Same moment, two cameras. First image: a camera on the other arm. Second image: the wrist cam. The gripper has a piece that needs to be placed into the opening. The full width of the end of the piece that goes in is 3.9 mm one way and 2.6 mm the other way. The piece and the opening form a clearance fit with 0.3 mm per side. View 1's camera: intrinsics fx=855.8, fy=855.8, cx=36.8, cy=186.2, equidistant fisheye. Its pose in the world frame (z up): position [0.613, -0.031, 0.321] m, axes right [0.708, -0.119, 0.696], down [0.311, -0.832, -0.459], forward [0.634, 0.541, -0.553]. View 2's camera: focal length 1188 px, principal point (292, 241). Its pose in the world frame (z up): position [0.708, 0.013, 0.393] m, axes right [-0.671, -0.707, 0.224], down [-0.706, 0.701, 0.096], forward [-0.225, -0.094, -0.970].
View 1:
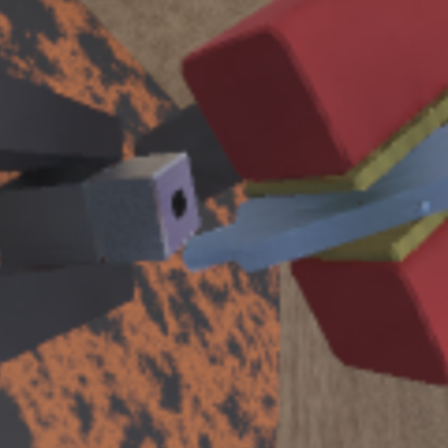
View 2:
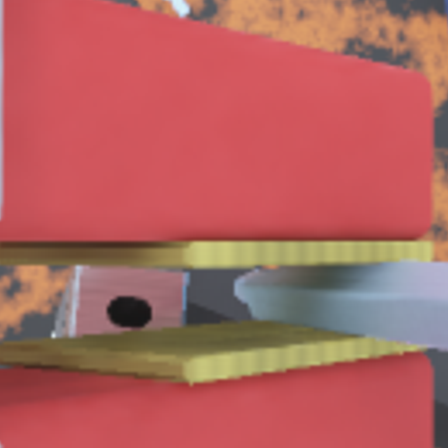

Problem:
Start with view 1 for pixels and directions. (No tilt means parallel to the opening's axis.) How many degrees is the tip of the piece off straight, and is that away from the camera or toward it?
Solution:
14°, away from the camera

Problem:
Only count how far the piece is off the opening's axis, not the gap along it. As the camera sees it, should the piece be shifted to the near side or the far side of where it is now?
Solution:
the far side

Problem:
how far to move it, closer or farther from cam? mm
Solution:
farther, 9.7 mm

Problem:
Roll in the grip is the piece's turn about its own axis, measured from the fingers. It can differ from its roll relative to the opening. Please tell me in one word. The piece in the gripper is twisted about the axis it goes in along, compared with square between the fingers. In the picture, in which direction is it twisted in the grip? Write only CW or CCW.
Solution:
CCW

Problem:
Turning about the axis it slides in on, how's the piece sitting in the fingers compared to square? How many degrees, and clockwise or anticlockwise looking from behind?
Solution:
22 degrees anticlockwise

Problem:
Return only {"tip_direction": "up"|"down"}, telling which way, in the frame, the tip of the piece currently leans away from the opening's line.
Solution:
{"tip_direction": "down"}

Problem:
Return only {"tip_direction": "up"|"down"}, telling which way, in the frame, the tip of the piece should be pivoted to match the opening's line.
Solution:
{"tip_direction": "up"}

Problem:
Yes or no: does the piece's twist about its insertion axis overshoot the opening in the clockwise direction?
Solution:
No

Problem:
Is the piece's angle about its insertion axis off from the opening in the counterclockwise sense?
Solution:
Yes.
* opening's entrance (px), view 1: (179, 203)
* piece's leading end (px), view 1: (191, 255)
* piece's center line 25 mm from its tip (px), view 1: (409, 180)
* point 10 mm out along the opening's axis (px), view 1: (261, 196)
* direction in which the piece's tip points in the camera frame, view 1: [-0.66, 0.30, 0.69]
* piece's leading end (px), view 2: (251, 285)
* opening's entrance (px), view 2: (129, 312)
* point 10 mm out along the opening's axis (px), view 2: (145, 285)
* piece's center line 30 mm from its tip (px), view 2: (401, 299)
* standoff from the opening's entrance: 5.0 mm
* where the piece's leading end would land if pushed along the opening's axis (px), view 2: (239, 298)
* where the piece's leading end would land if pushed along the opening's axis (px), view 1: (147, 257)

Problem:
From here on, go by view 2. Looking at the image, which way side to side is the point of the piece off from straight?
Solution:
Left

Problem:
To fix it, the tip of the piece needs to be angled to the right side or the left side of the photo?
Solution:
It needs to be angled to the right side.
